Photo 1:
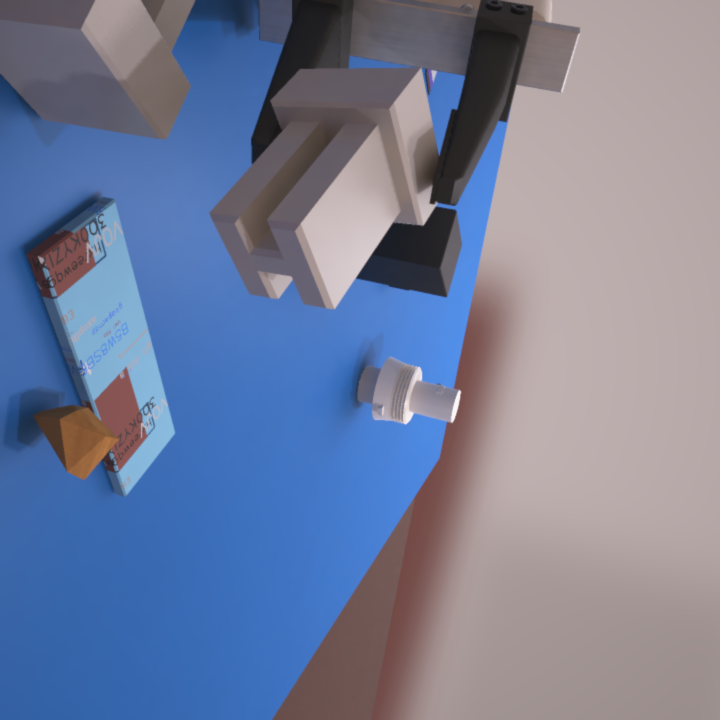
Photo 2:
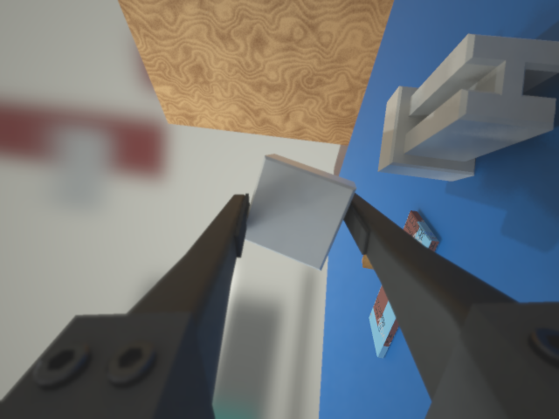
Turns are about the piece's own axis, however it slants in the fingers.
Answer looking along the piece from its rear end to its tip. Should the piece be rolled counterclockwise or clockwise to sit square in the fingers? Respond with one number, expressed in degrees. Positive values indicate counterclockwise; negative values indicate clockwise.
+19
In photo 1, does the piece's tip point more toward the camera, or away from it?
toward
